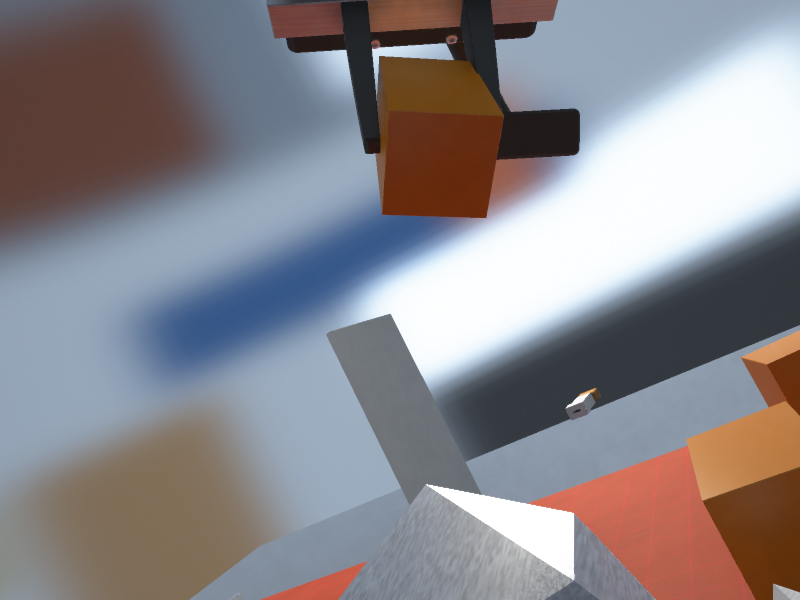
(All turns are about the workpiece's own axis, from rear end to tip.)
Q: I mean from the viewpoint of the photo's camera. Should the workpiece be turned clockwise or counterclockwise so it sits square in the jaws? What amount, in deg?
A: 7° counterclockwise
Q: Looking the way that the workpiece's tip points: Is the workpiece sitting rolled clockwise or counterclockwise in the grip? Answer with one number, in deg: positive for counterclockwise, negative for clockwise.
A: 7
